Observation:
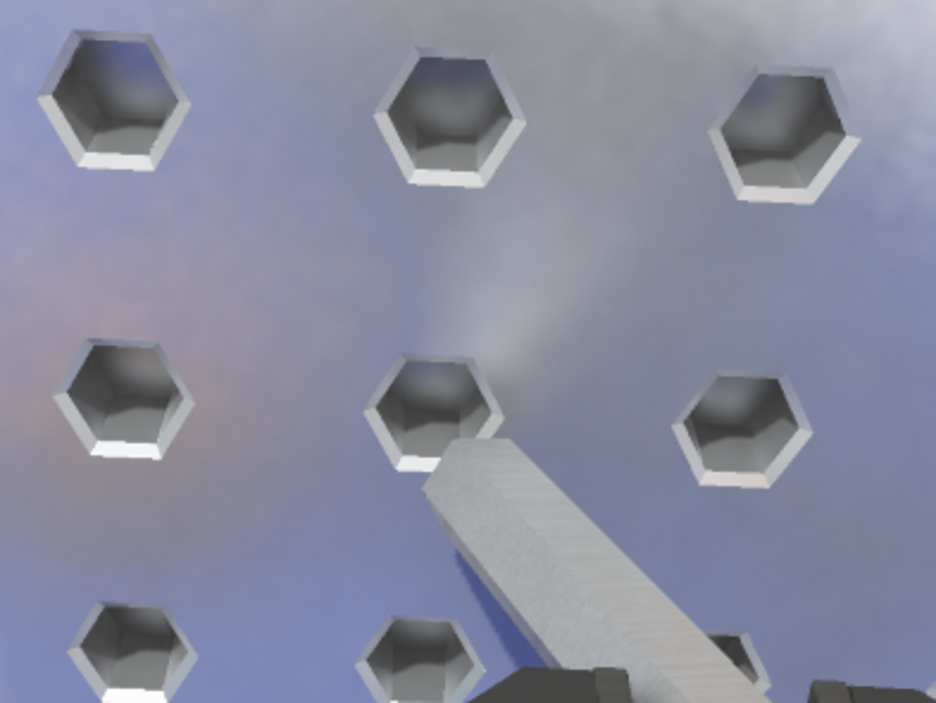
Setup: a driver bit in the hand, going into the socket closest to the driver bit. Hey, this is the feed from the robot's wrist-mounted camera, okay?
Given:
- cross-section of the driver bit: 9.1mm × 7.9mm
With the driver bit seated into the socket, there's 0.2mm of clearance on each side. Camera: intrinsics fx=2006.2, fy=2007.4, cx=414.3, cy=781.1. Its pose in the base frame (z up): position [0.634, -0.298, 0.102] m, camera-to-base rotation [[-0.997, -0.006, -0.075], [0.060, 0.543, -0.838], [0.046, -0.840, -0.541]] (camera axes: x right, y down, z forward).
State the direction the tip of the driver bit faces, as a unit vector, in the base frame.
[0.17, -0.98, -0.13]

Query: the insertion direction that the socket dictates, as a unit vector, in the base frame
[-0.07, -1.00, 0.00]

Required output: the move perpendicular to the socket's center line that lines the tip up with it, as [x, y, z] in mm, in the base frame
[3.5, -0.3, 2.7]

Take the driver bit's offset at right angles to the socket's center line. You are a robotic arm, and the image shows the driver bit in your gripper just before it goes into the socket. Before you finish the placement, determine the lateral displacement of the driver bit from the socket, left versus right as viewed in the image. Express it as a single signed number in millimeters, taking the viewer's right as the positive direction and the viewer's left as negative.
+3 mm

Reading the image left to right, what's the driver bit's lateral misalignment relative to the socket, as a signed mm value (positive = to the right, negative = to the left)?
+3 mm

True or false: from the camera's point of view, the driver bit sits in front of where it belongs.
False

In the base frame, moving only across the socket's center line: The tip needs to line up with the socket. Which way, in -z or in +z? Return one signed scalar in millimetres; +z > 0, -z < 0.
3

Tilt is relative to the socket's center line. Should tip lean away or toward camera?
toward

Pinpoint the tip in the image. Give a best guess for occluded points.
(476, 485)

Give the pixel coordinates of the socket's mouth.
(433, 414)

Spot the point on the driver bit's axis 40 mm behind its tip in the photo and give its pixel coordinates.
(643, 676)

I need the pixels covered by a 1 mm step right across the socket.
12.3

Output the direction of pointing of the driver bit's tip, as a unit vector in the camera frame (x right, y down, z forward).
[-0.23, -0.42, 0.88]

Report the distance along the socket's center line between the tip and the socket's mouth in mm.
7 mm

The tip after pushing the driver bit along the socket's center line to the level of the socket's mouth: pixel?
(475, 447)
